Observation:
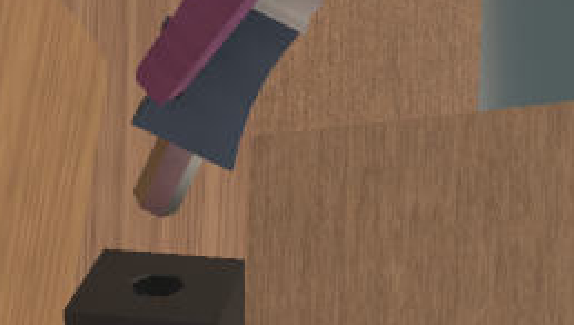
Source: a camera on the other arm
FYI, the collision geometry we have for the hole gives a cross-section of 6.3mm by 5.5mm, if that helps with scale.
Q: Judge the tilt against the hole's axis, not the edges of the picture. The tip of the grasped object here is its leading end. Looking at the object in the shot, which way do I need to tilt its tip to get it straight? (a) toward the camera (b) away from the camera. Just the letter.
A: a
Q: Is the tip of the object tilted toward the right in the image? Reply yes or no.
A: no
